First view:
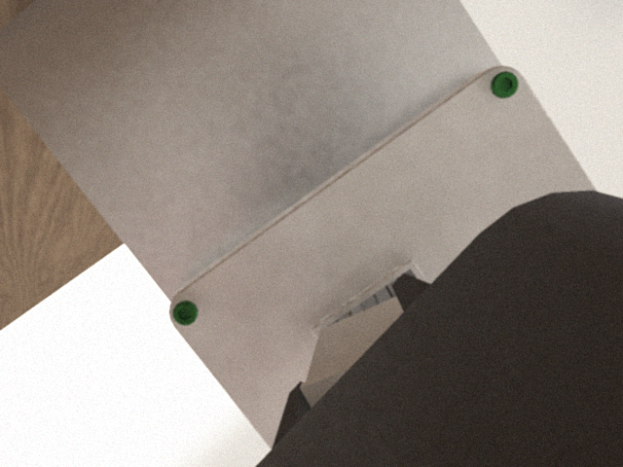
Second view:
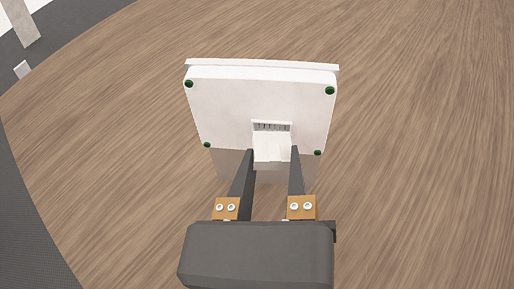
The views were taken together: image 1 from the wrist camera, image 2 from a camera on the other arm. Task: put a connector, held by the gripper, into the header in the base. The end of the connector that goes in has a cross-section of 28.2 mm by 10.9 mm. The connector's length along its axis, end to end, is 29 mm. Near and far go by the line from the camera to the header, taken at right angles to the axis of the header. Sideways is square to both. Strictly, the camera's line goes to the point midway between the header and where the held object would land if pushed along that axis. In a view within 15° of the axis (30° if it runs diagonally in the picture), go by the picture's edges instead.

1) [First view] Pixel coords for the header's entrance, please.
(377, 317)

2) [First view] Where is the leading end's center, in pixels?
(380, 325)

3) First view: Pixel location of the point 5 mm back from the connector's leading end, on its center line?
(379, 334)

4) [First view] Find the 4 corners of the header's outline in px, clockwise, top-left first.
(319, 331), (410, 268), (435, 303), (344, 365)

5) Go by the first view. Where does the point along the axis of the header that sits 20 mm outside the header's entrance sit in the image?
(387, 344)

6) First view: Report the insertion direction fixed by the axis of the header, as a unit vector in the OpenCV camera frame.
[0.00, -0.16, 0.99]

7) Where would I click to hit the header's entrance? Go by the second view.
(271, 128)

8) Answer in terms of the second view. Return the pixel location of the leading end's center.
(270, 135)

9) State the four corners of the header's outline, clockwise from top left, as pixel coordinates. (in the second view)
(253, 122), (290, 125), (289, 134), (254, 132)

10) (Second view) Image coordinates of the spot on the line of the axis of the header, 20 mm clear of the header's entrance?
(269, 149)

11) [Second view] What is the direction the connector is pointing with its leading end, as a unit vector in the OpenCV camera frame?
[-0.07, -0.79, 0.61]

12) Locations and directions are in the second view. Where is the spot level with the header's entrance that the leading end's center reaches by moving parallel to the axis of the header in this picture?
(271, 128)

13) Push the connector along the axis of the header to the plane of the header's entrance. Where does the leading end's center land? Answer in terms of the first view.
(377, 317)

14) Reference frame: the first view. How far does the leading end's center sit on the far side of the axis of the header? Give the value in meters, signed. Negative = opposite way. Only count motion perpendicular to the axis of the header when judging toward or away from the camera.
-0.0001

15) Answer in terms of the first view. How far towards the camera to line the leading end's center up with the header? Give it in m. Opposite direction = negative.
-0.0001

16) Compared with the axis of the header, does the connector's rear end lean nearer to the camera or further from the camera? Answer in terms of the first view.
Further

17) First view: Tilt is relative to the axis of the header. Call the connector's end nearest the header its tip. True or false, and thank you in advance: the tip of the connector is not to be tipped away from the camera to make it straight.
False

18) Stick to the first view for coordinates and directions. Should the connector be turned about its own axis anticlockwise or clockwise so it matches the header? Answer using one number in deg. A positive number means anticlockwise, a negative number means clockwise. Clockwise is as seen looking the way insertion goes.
8.1

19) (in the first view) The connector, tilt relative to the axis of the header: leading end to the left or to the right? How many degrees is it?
Right, 9.7°

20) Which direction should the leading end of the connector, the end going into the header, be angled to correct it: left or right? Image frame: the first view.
left

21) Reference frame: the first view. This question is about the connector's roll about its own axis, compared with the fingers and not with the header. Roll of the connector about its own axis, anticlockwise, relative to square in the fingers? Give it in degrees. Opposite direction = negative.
-20.7
